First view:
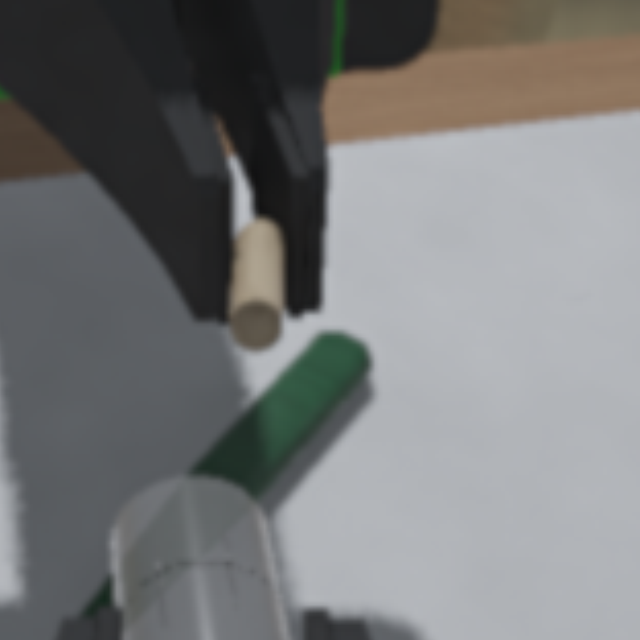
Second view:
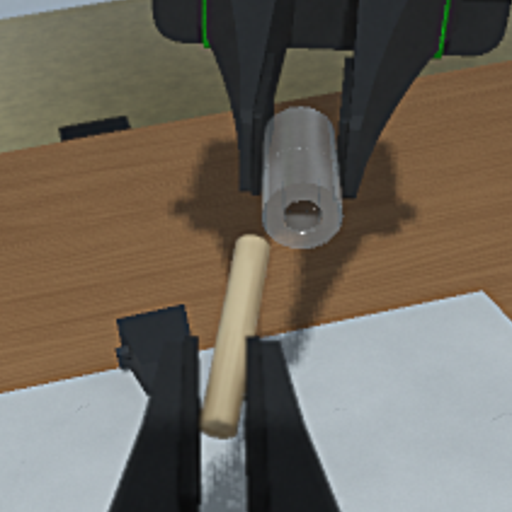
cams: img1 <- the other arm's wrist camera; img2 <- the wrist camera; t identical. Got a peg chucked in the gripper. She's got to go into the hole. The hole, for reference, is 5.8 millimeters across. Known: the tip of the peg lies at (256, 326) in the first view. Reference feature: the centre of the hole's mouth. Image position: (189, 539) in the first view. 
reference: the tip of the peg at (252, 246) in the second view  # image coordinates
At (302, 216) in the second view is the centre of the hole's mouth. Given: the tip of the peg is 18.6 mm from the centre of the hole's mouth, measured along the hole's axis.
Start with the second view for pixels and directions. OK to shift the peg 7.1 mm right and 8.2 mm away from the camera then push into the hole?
Not yet. Tilt the peg's back end 8° right and 14° towards the camera, pivoting on its tip. Then make that move, and slide it straight in.
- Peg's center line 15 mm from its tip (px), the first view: (258, 278)
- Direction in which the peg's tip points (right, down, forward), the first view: [-0.03, 0.44, -0.90]
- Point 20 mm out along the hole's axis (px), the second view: (305, 299)
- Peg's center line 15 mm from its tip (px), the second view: (235, 337)
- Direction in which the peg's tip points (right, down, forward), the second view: [0.17, -0.81, 0.56]
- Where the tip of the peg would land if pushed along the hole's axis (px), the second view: (254, 172)
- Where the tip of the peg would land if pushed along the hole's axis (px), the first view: (285, 453)
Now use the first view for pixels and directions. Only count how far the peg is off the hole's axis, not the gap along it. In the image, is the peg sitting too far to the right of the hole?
Yes
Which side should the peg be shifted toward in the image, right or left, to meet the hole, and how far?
Left, 8.6 mm
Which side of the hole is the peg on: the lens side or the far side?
the lens side
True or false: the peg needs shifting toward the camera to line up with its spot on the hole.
False
